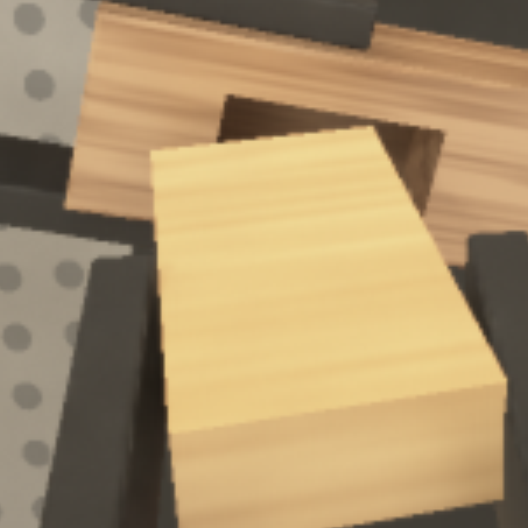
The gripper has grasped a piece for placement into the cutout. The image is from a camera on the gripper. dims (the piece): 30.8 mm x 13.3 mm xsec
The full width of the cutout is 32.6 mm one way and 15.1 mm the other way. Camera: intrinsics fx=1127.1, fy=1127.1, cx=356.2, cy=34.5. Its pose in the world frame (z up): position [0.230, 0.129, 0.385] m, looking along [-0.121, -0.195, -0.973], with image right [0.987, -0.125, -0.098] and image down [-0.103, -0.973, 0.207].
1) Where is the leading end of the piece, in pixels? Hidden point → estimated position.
(266, 181)

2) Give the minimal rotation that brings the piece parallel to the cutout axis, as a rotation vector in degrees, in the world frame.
[-2, -5, 0]

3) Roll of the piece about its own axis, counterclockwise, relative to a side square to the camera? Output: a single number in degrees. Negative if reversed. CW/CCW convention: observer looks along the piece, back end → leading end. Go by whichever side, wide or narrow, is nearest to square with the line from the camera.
-10.5

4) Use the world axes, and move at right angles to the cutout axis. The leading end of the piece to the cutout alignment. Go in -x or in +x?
+x

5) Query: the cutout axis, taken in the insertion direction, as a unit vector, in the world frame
[-0.19, 0.12, -0.97]

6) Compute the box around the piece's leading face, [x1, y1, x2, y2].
[150, 126, 374, 237]

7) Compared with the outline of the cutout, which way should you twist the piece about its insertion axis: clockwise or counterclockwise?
Twist it clockwise.

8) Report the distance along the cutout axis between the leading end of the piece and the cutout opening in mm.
5.8 mm

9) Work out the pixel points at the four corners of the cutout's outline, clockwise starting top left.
(226, 94), (446, 131), (422, 223), (206, 189)

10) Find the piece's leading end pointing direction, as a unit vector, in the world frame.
[-0.27, 0.15, -0.95]

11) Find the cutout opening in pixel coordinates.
(327, 160)

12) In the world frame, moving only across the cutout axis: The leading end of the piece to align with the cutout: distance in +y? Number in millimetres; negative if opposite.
-0.8

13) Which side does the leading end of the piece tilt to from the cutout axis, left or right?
left

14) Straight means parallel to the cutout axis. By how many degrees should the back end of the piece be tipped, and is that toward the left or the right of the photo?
4.7°, toward the left.

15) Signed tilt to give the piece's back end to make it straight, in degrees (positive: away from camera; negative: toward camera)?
-1.9°

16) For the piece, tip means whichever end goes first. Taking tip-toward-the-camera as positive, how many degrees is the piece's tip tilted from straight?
1.9 degrees

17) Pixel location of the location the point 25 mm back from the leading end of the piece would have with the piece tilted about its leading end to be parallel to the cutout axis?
(273, 270)

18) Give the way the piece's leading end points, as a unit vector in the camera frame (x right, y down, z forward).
[-0.20, -0.32, 0.93]

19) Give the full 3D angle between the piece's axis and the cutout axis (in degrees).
5.1°
